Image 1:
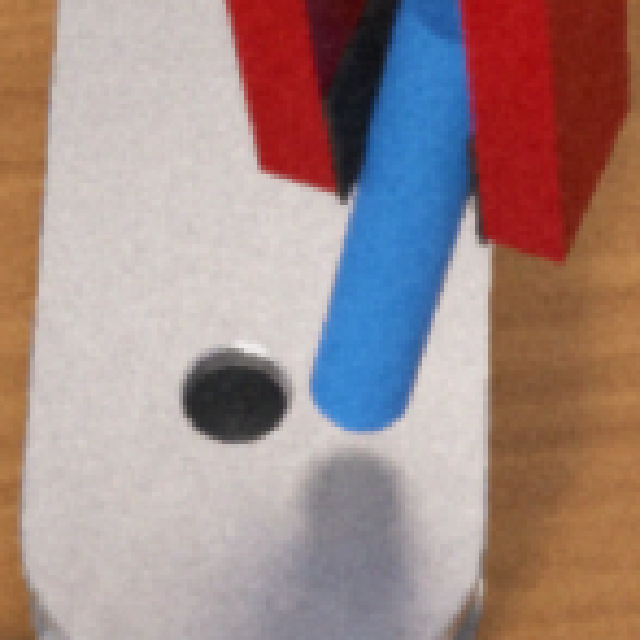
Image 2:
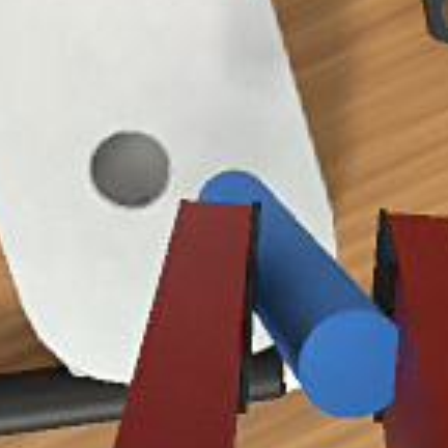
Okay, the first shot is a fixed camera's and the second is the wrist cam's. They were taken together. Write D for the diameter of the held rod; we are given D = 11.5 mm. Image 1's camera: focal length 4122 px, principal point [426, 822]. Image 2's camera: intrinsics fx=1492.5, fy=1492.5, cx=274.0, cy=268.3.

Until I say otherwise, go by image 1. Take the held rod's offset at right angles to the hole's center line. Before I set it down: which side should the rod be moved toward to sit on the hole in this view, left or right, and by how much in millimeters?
Left, 14 millimeters
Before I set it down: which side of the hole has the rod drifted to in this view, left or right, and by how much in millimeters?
Right, 14 millimeters
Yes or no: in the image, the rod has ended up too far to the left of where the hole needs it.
No
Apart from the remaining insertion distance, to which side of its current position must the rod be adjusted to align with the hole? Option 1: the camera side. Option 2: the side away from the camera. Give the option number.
2
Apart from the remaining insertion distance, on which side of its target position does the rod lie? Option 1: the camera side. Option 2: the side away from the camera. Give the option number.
1
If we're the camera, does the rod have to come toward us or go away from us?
away from us
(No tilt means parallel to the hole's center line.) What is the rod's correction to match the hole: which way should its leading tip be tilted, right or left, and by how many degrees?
Right, 7 degrees
